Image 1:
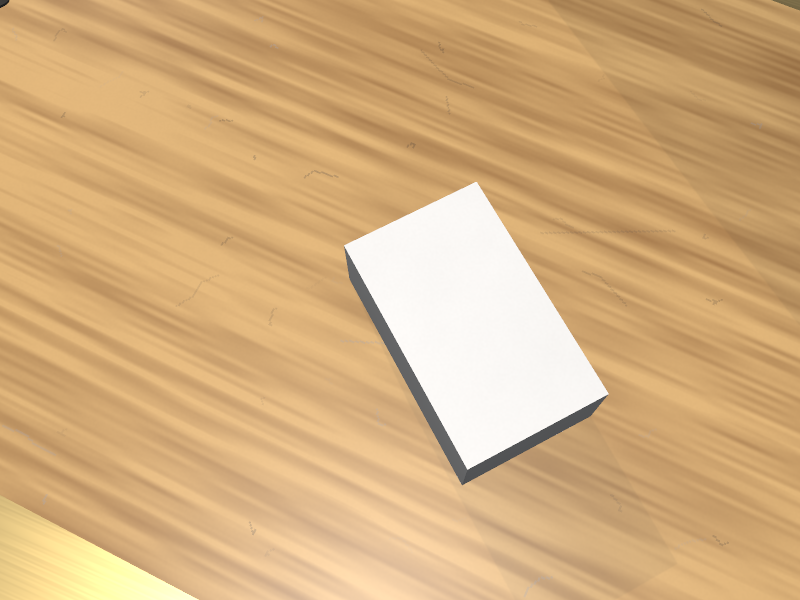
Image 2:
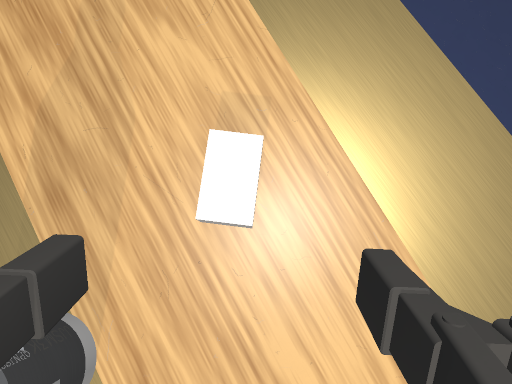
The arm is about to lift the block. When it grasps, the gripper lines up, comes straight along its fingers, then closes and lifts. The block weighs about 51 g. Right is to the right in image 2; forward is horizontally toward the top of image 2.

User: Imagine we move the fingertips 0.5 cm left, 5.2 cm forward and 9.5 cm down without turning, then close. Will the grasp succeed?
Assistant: No
